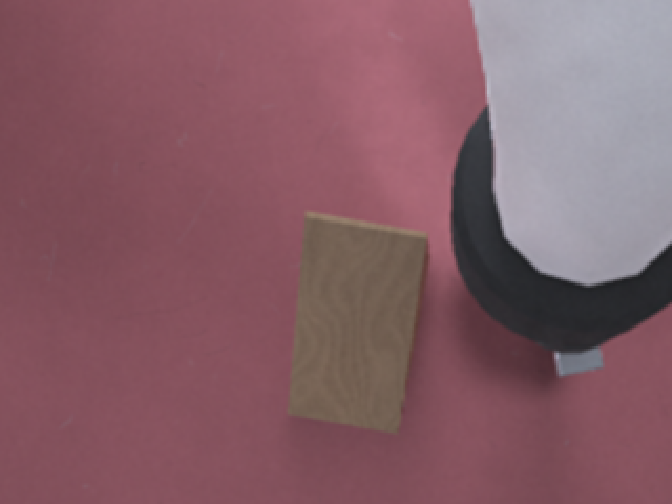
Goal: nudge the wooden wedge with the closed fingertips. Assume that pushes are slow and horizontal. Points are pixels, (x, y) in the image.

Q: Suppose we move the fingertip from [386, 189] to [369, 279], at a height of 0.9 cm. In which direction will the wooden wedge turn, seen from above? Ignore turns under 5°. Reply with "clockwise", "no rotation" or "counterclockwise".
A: no rotation
